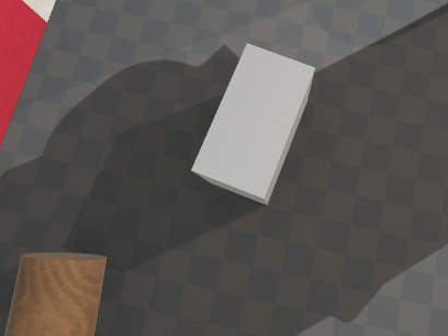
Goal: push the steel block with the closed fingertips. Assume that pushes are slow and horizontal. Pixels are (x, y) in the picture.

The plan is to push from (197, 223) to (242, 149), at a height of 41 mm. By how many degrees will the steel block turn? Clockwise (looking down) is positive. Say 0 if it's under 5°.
0
